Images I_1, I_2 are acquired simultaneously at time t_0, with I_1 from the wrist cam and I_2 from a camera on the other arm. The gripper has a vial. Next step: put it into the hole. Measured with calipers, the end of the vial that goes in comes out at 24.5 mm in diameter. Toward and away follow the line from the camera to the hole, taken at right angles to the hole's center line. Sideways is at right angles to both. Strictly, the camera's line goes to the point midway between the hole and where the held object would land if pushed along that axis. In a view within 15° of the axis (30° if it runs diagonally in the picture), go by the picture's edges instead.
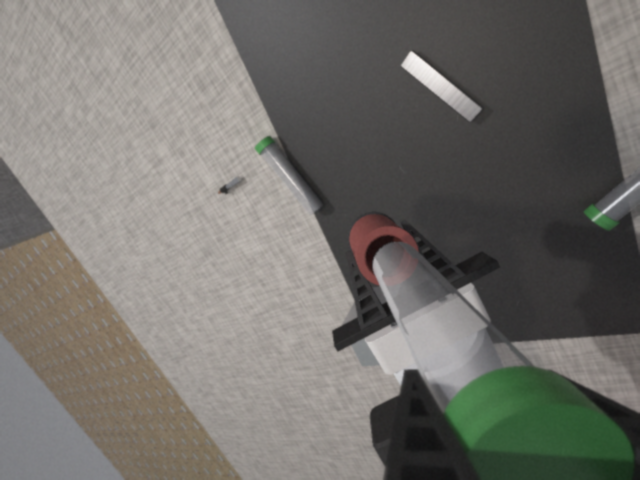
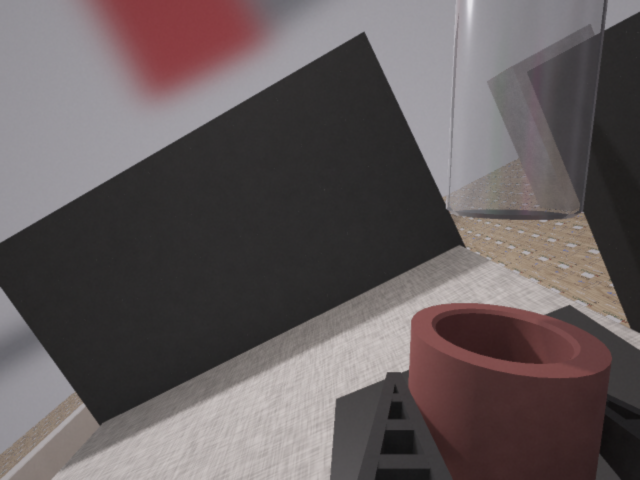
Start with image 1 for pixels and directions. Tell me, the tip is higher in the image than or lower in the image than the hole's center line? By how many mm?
2 mm higher
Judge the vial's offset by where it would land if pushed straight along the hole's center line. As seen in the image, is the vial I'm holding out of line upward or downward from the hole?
upward
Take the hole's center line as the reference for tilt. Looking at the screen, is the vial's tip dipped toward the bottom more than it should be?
No
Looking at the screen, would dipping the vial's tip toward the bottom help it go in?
Yes
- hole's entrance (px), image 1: (387, 256)
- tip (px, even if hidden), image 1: (396, 264)
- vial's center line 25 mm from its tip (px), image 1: (408, 281)
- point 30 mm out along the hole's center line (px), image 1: (398, 271)
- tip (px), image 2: (508, 213)
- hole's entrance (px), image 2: (499, 331)
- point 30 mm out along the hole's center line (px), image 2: (511, 188)
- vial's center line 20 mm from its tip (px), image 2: (516, 113)
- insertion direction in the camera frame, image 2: [0.00, 0.99, 0.15]
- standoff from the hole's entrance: 25 mm
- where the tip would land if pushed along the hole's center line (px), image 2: (499, 327)
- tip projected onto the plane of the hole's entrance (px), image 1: (387, 252)
